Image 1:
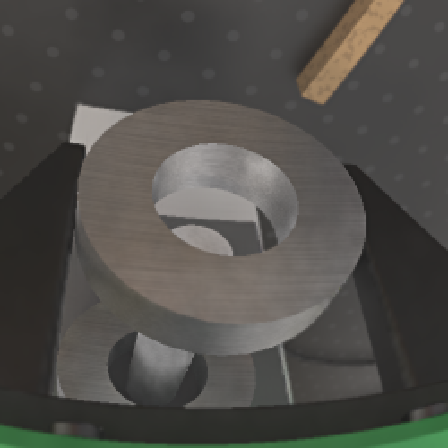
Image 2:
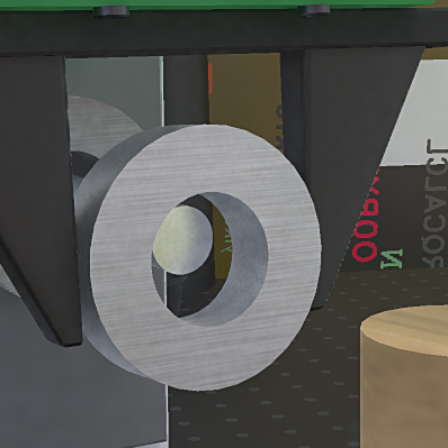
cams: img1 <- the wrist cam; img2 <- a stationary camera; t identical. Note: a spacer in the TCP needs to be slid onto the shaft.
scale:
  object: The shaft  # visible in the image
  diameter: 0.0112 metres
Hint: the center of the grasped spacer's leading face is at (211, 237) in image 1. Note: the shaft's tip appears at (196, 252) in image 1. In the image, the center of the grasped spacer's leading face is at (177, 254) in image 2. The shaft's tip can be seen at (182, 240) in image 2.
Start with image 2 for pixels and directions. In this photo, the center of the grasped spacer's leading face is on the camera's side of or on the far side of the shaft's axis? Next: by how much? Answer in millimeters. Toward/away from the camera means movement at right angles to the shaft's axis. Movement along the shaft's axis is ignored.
1.2 mm to the camera's side
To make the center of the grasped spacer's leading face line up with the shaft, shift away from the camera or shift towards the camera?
away
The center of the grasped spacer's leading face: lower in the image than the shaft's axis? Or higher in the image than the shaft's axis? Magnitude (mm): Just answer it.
2.4 mm lower
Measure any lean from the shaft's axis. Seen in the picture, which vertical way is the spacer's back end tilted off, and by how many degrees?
Up, 4.7°
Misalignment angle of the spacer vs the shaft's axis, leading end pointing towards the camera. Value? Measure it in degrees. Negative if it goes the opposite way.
-1.2
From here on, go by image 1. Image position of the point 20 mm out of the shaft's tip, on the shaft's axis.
(224, 162)
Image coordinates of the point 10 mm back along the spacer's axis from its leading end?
(225, 199)
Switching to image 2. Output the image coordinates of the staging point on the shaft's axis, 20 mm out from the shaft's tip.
(246, 261)
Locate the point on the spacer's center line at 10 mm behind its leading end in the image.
(208, 259)
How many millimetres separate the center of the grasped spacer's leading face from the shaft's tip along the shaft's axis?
1.8 mm
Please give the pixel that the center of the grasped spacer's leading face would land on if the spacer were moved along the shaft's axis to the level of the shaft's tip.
(171, 252)
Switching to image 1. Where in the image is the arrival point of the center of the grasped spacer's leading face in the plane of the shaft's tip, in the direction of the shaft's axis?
(209, 244)
